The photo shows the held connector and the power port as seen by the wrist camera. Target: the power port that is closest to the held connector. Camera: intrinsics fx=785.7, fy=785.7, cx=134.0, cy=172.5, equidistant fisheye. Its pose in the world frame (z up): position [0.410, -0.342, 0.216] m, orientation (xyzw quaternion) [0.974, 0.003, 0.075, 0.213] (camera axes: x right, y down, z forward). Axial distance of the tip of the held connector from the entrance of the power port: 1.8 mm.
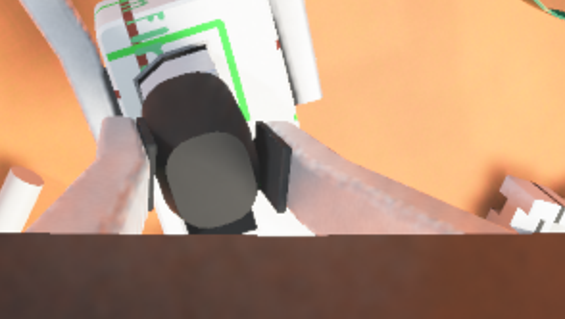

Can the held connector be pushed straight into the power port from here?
Yes. It's lined up and straight, so push it straight in.

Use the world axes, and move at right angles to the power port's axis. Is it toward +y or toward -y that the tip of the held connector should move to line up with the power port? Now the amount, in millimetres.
0 mm

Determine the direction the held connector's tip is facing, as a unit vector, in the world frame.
[0.07, 0.04, -1.00]

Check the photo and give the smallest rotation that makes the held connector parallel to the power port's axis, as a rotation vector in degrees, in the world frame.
[0, 0, 0]

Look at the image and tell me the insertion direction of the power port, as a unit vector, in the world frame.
[0.07, 0.03, -1.00]

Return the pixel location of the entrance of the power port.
[183, 100]

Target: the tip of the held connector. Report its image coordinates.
[184, 104]

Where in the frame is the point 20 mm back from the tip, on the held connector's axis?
[200, 148]

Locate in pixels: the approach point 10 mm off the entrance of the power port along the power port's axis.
[190, 120]

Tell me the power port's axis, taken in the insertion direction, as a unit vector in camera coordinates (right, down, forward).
[-0.08, -0.45, 0.89]

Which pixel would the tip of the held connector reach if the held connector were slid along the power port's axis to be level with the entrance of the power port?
[183, 100]

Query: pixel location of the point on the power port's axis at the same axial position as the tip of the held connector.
[184, 104]
